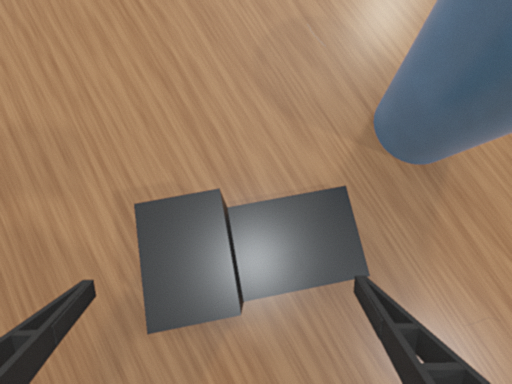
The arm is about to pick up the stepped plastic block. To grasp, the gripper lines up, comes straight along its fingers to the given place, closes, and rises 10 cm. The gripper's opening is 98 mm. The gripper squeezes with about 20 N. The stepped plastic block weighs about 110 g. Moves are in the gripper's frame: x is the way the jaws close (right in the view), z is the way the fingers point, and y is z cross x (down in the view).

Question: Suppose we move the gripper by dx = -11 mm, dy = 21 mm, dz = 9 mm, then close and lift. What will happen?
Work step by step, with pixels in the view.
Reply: Open fingertips: [88, 317] and [318, 313]
Their height above the table: 27 mm
Way in: clear.
The fingers overlap it by 9 mm from their tips.
They meet a corner or a slope.
That's too steep for friction to hold.
Answer: It slips out as the fingers close.

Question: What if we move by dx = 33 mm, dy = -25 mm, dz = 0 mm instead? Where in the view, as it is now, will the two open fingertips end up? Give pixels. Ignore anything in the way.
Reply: [177, 225] and [450, 221]

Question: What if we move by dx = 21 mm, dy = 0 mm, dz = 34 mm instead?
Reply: [172, 246] and [374, 243]

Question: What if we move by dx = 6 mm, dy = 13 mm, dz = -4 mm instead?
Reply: [111, 323] and [369, 319]

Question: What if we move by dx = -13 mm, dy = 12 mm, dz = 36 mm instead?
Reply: [107, 267] and [303, 264]

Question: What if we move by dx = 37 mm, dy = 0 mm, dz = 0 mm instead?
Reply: [194, 286] and [450, 282]
